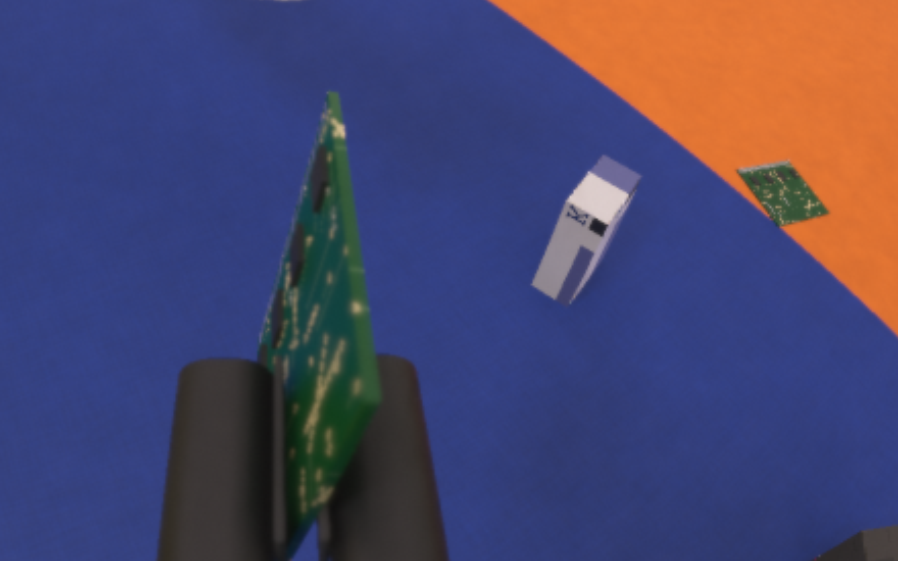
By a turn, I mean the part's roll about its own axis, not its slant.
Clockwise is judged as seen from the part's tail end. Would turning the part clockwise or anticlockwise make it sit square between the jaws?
Anticlockwise

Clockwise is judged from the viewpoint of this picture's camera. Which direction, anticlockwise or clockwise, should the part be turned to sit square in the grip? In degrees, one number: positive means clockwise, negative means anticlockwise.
-13
